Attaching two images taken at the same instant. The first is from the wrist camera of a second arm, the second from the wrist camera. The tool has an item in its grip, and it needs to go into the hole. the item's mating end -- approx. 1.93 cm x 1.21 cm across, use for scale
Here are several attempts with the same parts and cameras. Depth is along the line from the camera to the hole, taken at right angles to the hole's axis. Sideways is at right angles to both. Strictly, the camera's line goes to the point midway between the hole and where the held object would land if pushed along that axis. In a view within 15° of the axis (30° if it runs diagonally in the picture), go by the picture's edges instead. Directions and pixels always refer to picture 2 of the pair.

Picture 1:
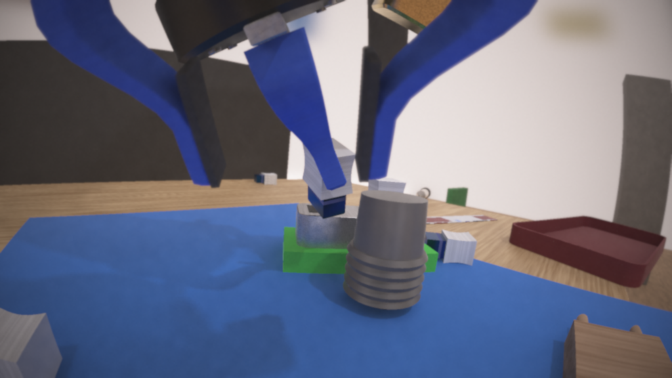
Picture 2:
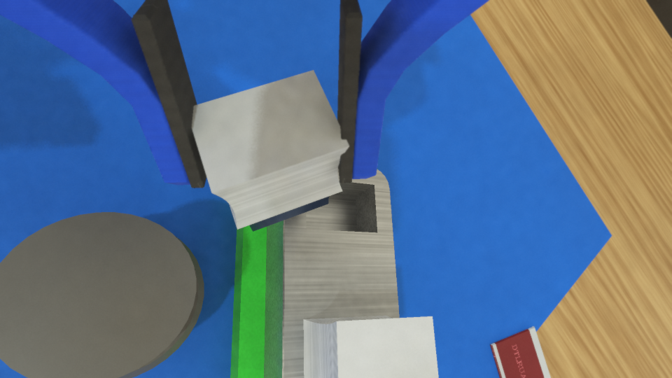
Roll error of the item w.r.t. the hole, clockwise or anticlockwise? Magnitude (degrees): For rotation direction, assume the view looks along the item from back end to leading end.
anticlockwise, 19°
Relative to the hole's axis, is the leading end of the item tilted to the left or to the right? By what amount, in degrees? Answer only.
right, 21°
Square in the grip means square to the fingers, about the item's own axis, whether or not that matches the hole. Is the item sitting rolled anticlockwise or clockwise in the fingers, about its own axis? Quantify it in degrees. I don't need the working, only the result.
anticlockwise, 19°

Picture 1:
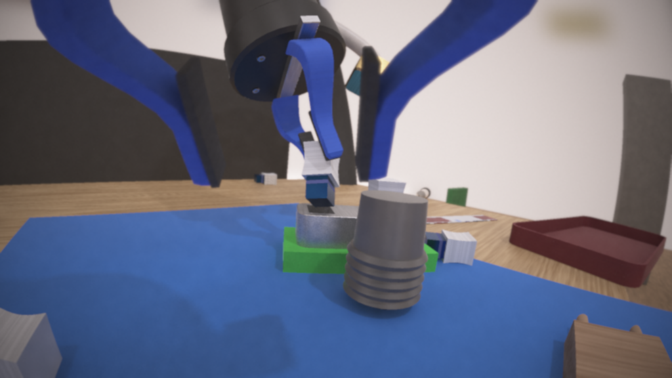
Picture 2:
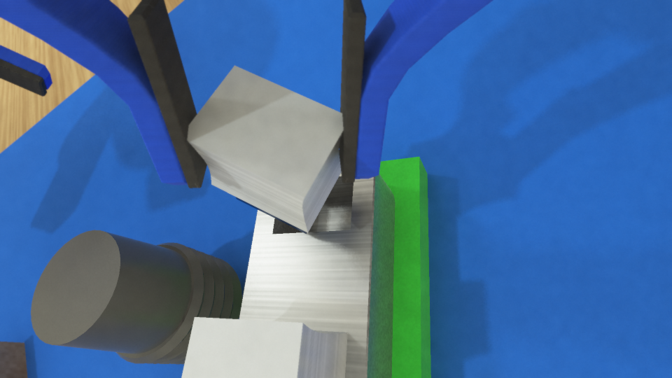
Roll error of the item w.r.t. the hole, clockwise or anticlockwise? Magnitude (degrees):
clockwise, 22°
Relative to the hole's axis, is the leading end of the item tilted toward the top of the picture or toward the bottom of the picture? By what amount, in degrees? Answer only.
down, 14°
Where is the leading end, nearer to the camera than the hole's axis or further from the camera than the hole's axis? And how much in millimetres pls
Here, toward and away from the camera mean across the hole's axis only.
further, 5 mm
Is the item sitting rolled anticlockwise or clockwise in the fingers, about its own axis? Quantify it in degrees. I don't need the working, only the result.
clockwise, 30°

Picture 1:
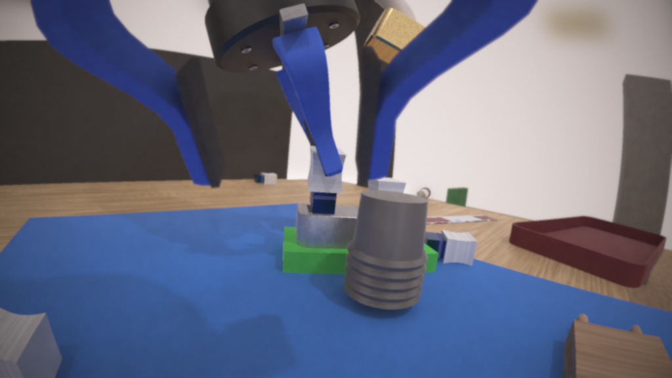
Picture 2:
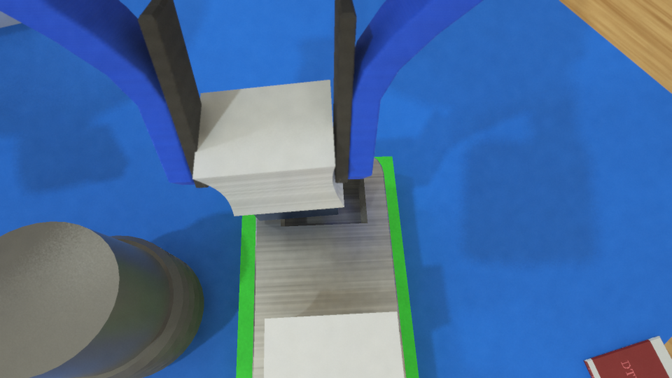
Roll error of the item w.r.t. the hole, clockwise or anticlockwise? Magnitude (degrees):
0°
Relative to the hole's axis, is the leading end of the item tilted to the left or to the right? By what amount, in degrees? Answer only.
right, 8°
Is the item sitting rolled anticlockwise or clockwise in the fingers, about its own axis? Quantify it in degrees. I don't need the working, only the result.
0°

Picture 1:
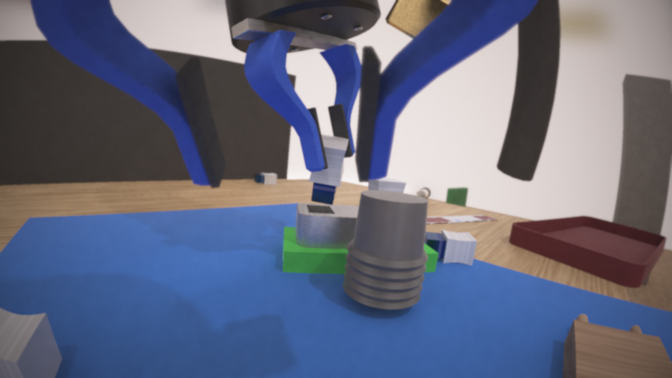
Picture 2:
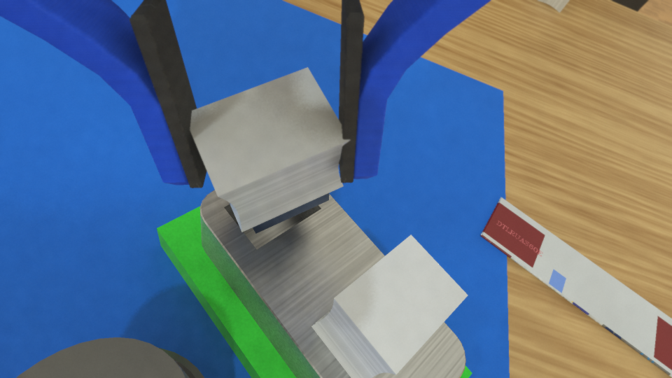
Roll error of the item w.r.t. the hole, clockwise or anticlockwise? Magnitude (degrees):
clockwise, 13°
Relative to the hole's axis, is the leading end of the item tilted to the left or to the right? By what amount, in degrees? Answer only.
right, 11°
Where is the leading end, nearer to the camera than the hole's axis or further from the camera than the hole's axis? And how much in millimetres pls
nearer, 1 mm
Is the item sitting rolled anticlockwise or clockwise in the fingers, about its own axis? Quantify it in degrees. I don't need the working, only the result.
anticlockwise, 24°

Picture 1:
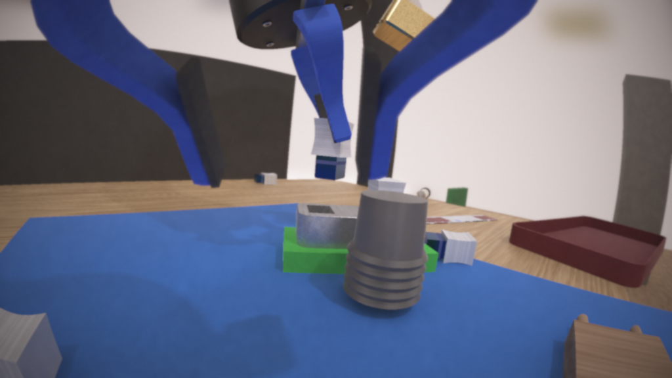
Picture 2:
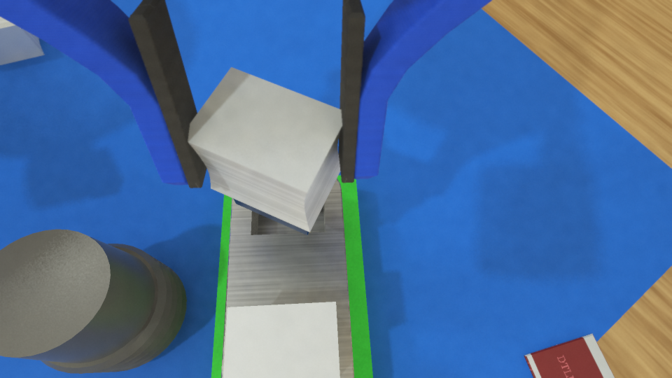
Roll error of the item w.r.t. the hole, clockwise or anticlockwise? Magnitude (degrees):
clockwise, 27°
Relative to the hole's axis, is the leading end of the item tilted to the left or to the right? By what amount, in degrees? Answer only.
0°
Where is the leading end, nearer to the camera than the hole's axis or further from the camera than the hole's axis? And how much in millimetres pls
nearer, 4 mm
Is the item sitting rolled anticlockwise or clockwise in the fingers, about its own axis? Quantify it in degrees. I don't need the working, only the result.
clockwise, 27°
